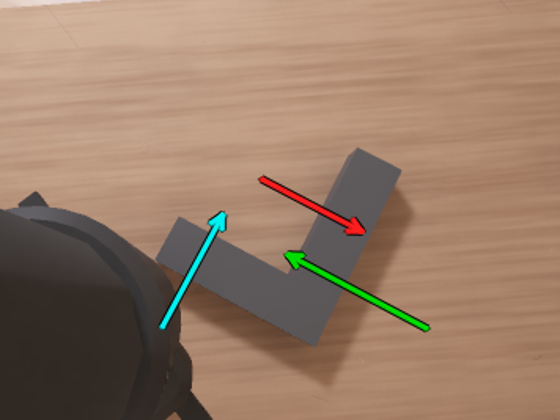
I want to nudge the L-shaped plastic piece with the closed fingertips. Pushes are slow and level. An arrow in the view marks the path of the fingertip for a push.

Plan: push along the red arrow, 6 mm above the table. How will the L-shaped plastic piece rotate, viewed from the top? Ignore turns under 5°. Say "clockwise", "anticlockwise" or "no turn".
clockwise
